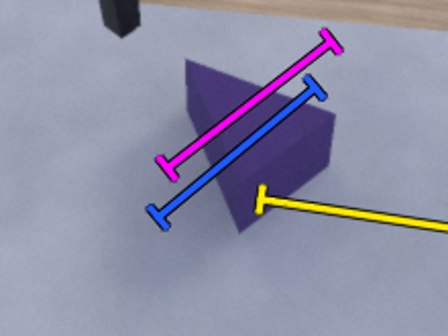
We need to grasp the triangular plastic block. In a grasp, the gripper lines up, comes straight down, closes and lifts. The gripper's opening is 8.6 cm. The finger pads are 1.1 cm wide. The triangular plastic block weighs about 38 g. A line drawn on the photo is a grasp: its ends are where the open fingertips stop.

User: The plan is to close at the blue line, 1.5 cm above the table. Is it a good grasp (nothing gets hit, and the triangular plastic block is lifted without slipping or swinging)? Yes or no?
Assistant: Yes
